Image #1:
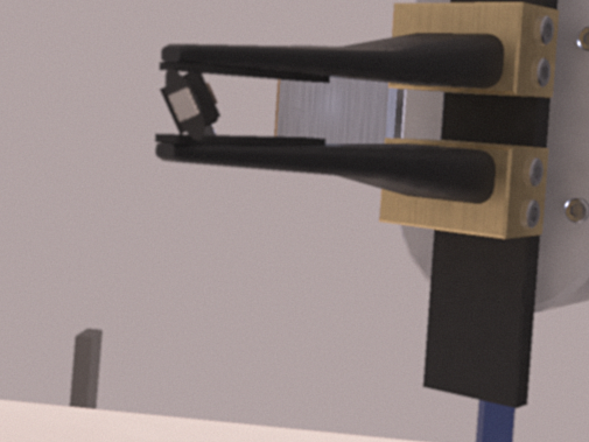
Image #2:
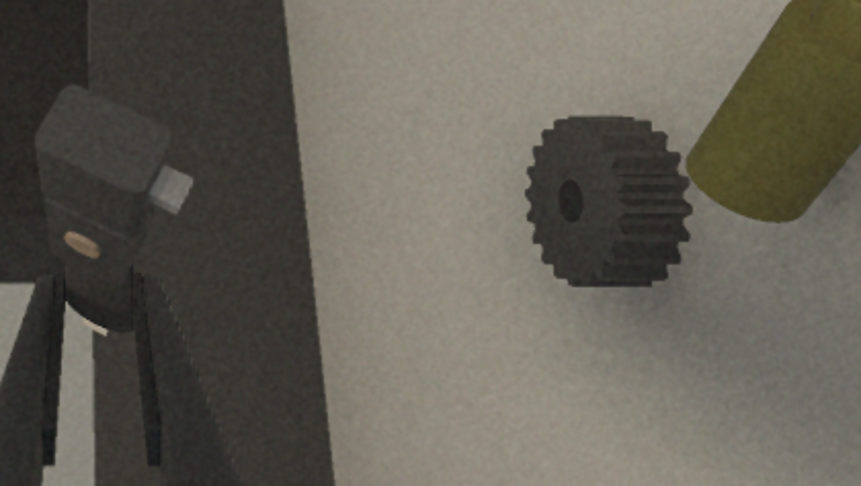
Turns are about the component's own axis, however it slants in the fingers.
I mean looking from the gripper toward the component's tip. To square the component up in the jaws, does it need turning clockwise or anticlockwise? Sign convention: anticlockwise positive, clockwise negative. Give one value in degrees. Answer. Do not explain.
27.6
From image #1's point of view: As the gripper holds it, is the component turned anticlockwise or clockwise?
anticlockwise
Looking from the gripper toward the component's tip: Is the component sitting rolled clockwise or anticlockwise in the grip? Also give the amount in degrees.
clockwise, 27.6 degrees
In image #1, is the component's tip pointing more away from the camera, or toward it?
toward
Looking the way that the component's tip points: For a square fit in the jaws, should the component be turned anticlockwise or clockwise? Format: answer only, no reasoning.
anticlockwise
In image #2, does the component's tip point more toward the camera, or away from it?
away
